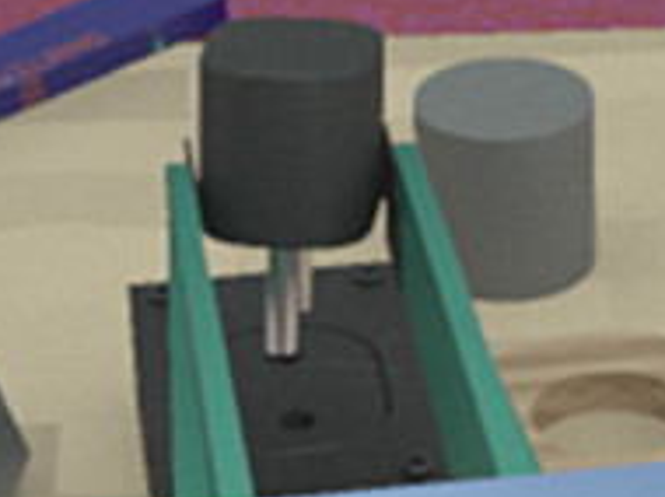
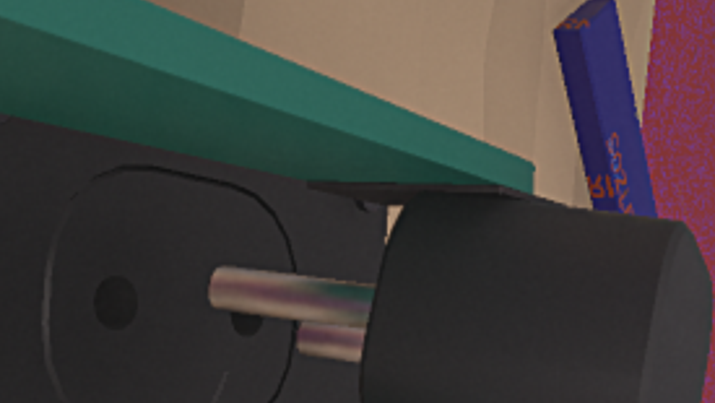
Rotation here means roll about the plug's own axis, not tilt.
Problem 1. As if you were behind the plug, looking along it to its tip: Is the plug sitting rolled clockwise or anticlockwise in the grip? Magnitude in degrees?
13 degrees clockwise

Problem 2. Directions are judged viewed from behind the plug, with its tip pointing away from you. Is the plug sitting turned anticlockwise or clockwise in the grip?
clockwise

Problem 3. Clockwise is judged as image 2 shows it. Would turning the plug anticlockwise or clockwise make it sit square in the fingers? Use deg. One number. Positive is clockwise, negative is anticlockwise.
-13

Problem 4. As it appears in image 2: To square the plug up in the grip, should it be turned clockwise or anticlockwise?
anticlockwise
